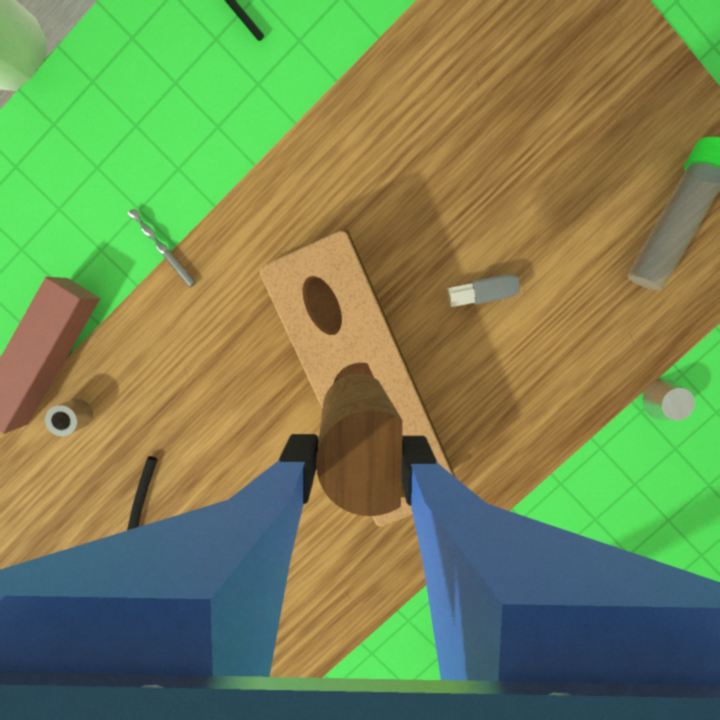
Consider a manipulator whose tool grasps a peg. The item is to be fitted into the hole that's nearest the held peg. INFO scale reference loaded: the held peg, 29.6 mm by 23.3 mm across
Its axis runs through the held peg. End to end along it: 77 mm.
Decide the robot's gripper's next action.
Roll the peg 25° counterclockwise, as seen from its back end. Shift the peg 2.7 mm right and 5.3 mm down in the image. Then slide it straight in.
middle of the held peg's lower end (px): [357, 408]
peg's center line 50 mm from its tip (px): [364, 438]
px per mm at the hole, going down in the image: 1.8
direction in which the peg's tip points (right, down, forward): [-0.04, -0.12, 0.99]
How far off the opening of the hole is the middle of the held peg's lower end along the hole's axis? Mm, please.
Unclear when looking along the axis: roughly 64 to 94 mm. A look from the side would settle it.
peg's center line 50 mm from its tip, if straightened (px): [359, 441]
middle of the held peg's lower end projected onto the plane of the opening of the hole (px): [356, 381]
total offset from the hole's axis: 6.0 mm
